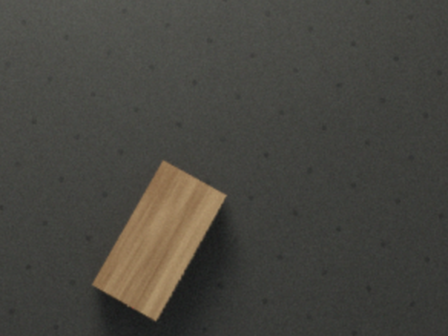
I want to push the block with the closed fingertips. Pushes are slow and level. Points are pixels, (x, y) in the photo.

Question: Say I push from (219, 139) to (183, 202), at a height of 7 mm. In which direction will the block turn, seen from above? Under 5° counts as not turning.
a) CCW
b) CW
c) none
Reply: c
